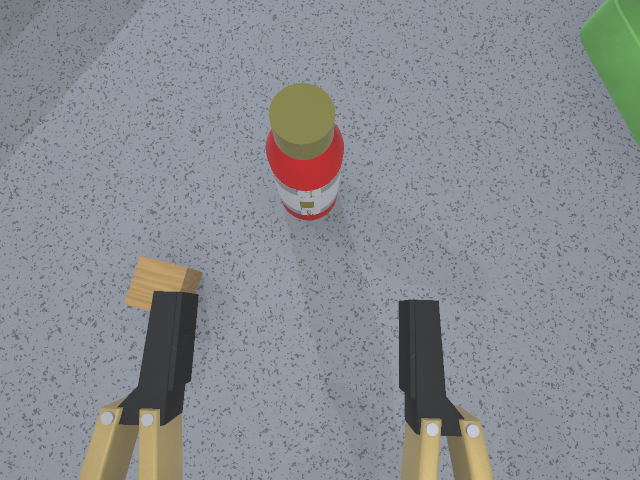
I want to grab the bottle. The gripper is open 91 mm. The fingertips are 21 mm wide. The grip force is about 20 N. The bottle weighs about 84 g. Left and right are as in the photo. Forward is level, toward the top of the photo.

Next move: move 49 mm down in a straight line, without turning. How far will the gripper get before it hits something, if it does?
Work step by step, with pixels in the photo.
Path of the gripper's tip: [297, 296] to [302, 300]
Height above the table: 93 mm to 44 mm
Nothing is in the way.
Answer: All the way
